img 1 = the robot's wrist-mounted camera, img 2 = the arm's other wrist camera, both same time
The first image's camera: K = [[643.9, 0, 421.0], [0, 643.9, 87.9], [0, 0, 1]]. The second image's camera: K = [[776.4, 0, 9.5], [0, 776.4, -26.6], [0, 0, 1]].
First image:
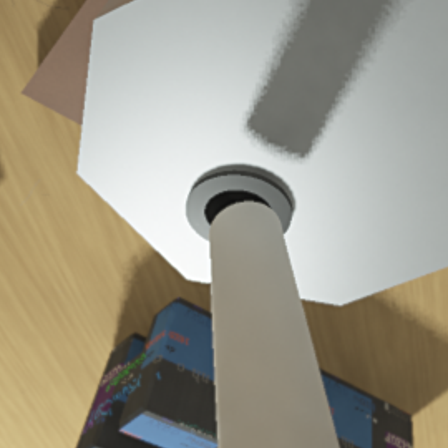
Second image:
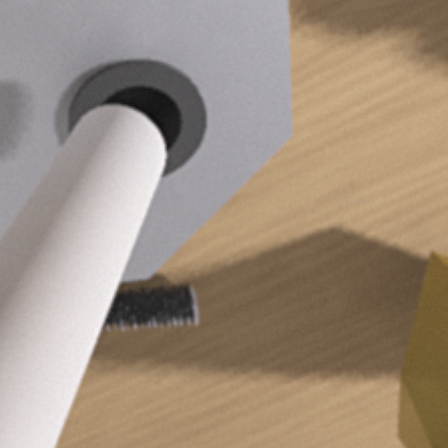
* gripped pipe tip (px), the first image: [245, 233]
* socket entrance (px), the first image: [238, 214]
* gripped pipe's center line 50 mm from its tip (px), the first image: [273, 413]
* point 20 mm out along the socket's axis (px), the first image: [222, 288]
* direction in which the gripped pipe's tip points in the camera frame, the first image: [-0.32, -0.29, 0.90]
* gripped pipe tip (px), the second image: [118, 148]
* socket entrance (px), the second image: [137, 124]
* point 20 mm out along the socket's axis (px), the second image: [159, 200]
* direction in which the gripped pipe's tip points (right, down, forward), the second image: [0.36, -0.25, 0.90]
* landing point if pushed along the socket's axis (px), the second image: [111, 117]
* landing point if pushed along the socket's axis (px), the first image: [252, 203]
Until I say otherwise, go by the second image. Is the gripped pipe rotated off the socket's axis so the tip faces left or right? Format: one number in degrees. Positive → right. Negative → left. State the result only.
+19
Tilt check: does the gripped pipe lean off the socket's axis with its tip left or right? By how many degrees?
right, 19°
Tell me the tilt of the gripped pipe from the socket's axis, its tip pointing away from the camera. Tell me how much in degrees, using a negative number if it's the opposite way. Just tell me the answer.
+11
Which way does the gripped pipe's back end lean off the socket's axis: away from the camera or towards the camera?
towards
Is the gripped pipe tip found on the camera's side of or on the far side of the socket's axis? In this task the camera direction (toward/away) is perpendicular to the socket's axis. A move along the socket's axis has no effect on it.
camera's side
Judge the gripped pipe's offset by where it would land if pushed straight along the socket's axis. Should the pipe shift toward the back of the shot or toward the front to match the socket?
Toward the back
